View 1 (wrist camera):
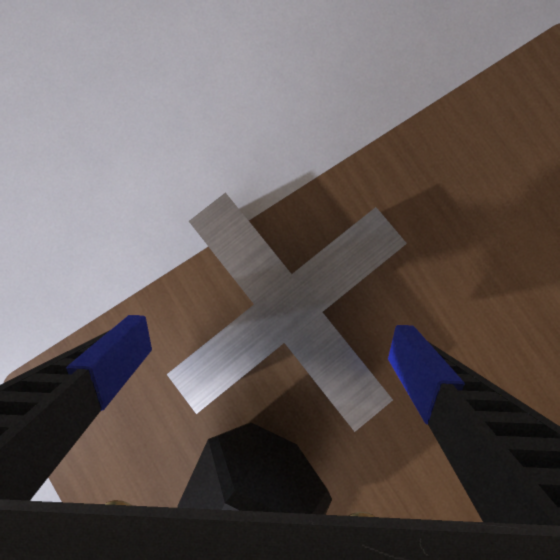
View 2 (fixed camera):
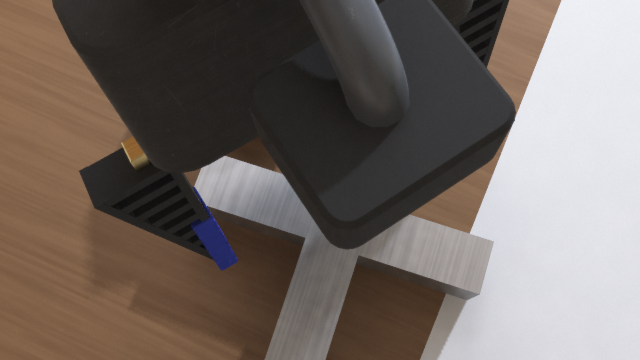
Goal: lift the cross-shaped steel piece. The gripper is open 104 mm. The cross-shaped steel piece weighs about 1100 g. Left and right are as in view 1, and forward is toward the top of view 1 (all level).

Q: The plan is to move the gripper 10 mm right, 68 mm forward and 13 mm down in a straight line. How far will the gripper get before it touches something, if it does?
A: About 46 mm
